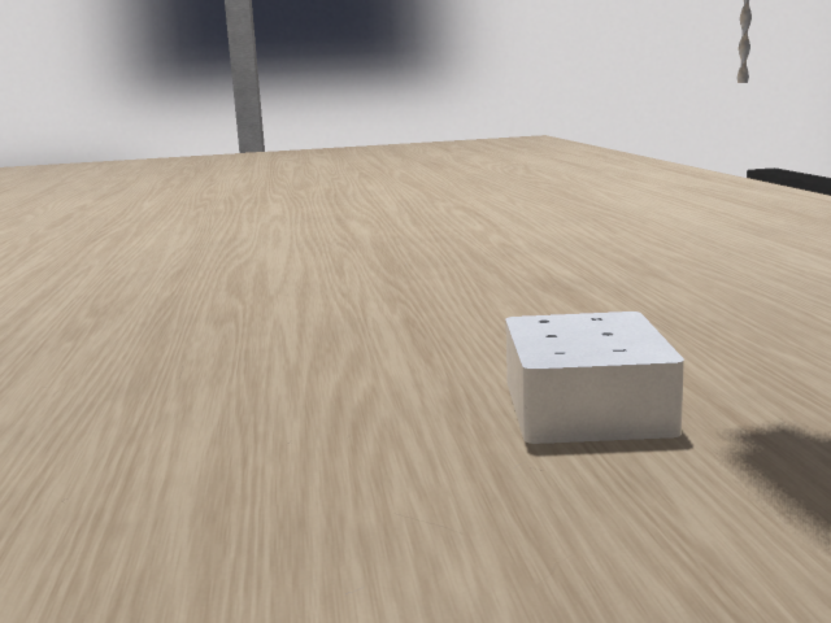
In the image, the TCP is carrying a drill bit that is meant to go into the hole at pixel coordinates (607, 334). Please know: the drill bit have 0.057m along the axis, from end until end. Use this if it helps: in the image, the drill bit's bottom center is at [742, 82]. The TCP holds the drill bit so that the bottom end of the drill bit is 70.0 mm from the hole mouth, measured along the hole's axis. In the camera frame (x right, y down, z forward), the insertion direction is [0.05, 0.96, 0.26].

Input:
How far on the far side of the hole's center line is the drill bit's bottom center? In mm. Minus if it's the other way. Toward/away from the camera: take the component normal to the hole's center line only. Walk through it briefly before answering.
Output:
Bottom at [742, 82], hole at [607, 334]
Gap along the axis ≈ 70.0 mm
Pushed straight in, it lands at [731, 326]
Its miss has a component of 11.7 px farther from the camera
Scale that way ≈ 0.95 px/mm
Offset = 11.7 / 0.95 = 12.3 mm
Final answer: 12.3
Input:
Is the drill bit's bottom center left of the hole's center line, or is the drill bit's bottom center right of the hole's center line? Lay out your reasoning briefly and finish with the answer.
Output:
Bottom at [742, 82], hole at [607, 334]
Gap along the axis ≈ 70.0 mm
Pushed straight in, it lands at [731, 326]
Its miss has a component of 123.8 px right
Scale that way ≈ 3.52 px/mm
Offset = 123.8 / 3.52 = 35.2 mm
Final answer: Right
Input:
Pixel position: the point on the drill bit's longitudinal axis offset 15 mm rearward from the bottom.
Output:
[745, 26]
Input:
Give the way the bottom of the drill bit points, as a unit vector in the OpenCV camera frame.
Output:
[0.05, 0.96, 0.26]
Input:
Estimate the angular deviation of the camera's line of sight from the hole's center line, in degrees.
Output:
73
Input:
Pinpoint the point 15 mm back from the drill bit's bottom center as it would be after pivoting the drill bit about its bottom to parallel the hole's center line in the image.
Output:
[745, 26]
